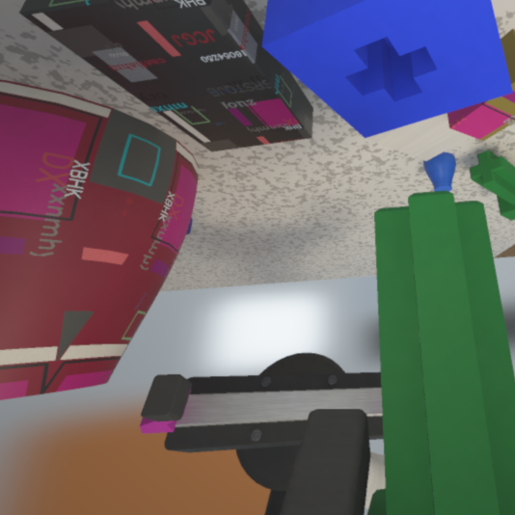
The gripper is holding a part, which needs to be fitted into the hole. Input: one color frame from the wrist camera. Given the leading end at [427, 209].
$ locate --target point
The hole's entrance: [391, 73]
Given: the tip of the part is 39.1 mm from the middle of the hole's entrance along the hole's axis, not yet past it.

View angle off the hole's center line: 48.4°
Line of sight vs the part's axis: 71.0°
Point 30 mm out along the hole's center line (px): [399, 176]
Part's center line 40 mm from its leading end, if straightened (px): [453, 436]
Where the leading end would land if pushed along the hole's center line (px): [412, 66]
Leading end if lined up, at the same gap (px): [402, 214]

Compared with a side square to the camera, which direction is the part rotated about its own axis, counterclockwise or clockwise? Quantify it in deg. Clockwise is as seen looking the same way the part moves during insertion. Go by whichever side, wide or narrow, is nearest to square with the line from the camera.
Clockwise, 4.1°

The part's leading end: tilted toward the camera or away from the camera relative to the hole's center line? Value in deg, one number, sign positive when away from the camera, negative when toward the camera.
-0.1

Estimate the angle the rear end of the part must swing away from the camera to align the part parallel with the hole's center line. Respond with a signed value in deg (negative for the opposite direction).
-0.1

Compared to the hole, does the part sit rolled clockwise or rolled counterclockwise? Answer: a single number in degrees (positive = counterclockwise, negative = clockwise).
-22.6

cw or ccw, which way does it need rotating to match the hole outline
ccw

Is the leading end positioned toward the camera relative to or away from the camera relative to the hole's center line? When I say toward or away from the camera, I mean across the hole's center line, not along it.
Toward
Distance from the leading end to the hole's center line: 5.8 mm
